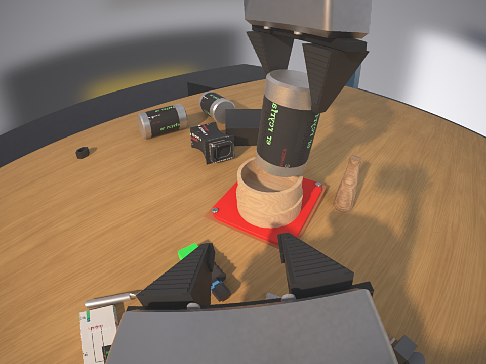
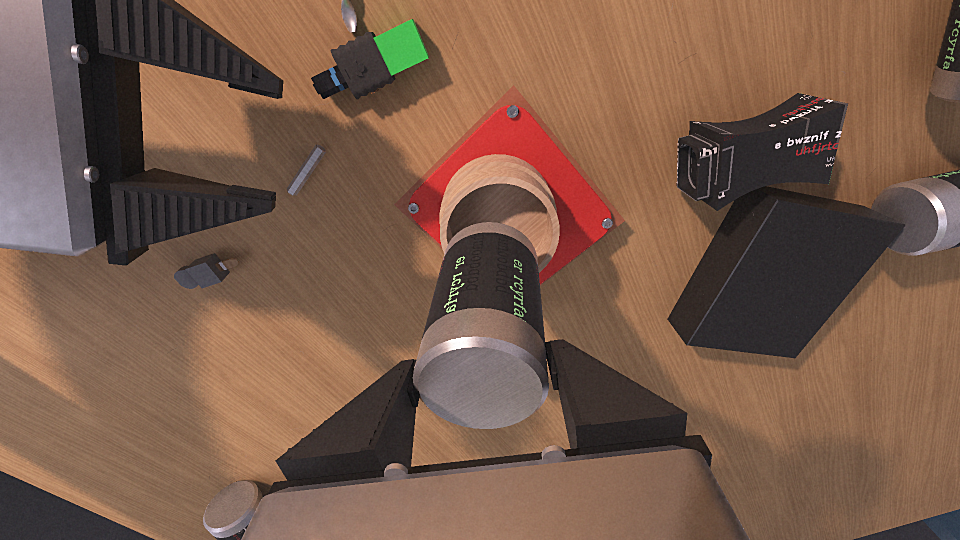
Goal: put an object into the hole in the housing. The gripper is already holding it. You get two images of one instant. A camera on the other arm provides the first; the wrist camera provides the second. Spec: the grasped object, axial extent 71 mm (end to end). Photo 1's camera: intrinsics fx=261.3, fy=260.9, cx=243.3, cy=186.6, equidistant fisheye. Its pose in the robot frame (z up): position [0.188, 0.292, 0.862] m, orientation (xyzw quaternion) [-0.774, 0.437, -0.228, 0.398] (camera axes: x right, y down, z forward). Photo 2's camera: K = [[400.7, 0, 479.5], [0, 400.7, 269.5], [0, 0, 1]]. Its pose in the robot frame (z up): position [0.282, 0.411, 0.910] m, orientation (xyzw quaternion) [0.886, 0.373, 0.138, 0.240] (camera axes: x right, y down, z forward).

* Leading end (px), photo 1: (280, 162)
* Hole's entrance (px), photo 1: (270, 173)
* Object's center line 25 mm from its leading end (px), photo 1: (285, 135)
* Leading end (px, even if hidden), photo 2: (490, 261)
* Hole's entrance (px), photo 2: (499, 235)
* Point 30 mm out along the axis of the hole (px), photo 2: (502, 265)
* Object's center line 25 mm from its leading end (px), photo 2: (487, 296)
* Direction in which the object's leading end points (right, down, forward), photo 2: [0.07, -0.57, 0.82]
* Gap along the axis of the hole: 12.2 mm
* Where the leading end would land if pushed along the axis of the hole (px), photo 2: (490, 249)
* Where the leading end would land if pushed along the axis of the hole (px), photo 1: (279, 174)

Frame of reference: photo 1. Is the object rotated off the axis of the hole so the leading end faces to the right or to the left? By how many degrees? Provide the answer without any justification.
8° left

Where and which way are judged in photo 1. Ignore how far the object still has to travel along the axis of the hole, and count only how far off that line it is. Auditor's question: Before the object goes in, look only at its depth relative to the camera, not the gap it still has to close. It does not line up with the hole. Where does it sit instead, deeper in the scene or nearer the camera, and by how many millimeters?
Nearer the camera, 1.3 mm

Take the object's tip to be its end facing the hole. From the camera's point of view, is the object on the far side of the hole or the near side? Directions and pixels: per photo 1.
The near side

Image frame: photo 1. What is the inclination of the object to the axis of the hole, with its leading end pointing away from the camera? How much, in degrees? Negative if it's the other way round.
1

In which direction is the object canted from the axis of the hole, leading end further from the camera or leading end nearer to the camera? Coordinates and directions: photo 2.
Nearer

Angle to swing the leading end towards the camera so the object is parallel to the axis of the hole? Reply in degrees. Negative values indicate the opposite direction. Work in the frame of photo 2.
-6
